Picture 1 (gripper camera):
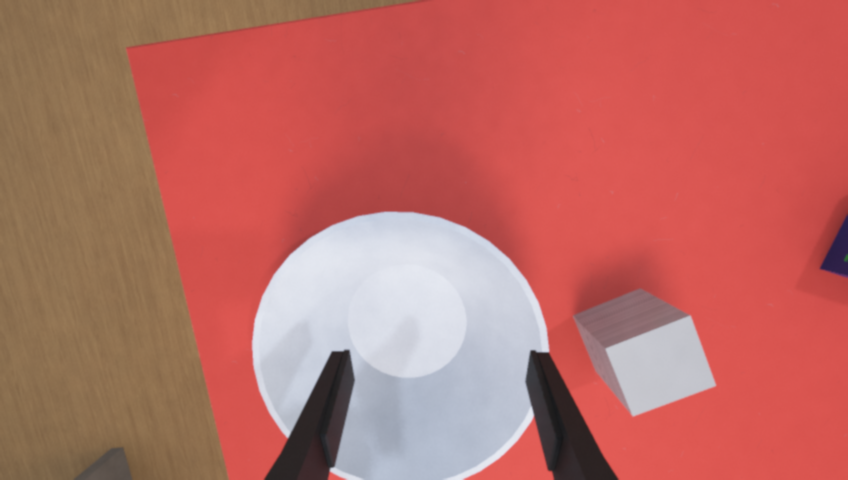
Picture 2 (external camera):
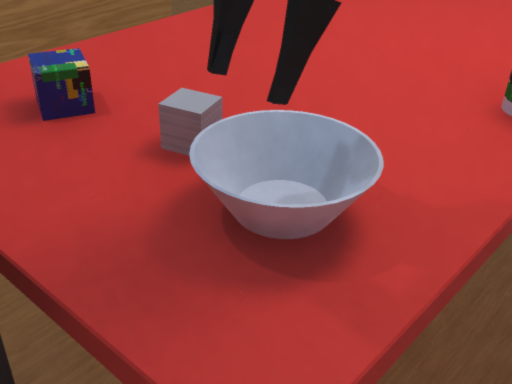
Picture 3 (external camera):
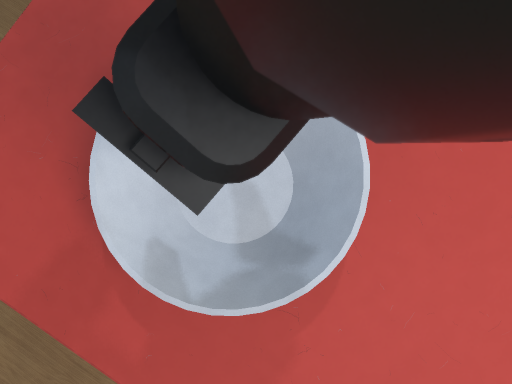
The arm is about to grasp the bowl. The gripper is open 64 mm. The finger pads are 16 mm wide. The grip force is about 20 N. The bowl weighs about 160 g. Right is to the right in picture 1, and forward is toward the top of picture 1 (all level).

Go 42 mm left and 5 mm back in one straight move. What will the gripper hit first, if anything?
Nothing
